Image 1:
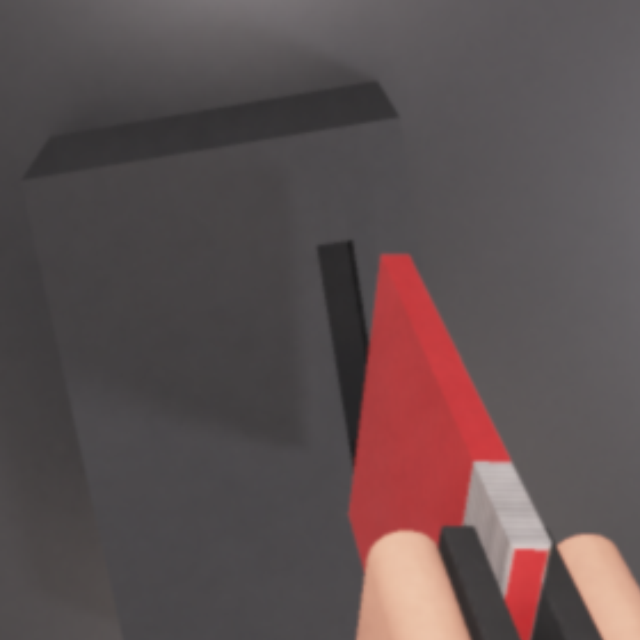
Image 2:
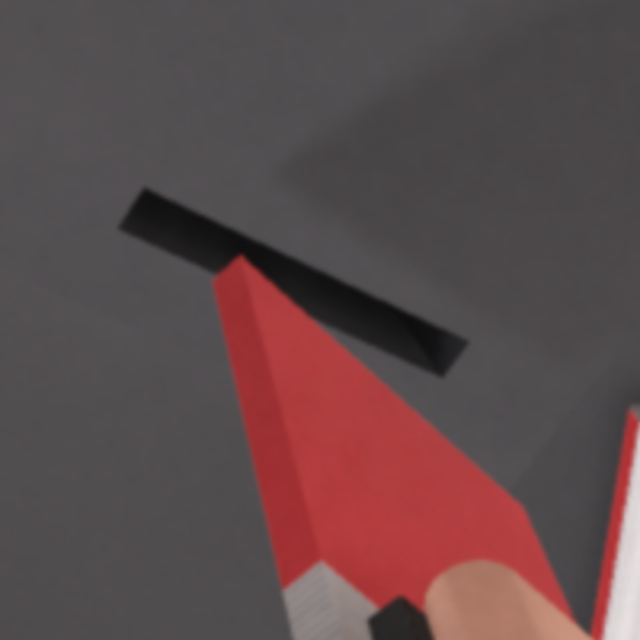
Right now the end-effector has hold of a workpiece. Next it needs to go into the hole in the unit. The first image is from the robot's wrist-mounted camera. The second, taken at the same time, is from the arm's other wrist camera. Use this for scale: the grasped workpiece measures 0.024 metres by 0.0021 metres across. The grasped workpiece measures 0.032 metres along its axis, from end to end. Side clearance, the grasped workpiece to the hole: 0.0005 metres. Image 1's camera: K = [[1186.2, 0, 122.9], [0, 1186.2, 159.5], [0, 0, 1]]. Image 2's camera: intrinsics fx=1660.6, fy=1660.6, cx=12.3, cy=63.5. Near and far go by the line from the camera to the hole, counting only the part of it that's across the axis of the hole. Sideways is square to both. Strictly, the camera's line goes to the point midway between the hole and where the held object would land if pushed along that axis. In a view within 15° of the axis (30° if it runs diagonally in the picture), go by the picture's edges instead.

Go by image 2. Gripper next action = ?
Tilt the workpiece's back end 8° right and 6° away from the camera, pivoting on its leading end. Twist it 13° counterclockwise, as seen from its back end. Move the workpiece 0.0029 m toward the camera. Then slide it straight in.
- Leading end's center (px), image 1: (376, 389)
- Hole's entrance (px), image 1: (356, 378)
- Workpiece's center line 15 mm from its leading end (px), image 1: (421, 515)
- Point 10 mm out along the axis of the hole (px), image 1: (368, 433)
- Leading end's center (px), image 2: (371, 395)
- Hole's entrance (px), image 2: (300, 287)
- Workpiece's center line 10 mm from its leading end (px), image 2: (411, 507)
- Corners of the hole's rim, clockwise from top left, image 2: (143, 186), (470, 341), (442, 378), (116, 228)
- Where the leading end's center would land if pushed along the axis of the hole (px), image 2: (323, 319)
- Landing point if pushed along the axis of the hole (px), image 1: (366, 348)
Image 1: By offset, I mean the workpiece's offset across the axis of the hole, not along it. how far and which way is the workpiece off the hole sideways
1.4 mm right
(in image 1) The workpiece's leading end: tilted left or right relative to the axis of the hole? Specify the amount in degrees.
Left, 3°
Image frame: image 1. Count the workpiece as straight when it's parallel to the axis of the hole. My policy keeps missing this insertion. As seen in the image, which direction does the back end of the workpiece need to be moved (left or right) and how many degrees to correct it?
Left, 3 degrees
